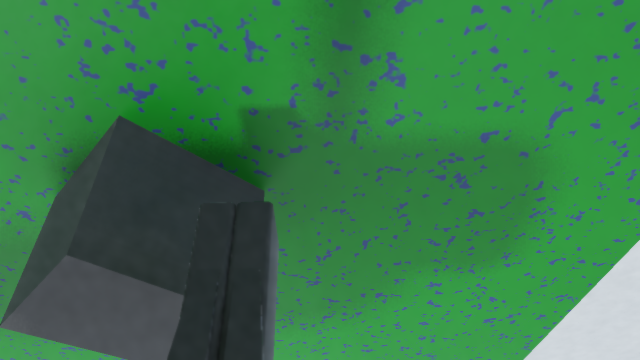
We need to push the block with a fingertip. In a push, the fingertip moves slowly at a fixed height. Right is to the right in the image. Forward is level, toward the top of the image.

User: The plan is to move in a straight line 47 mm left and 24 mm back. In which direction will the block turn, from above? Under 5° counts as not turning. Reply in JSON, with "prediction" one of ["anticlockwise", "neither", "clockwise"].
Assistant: {"prediction": "anticlockwise"}
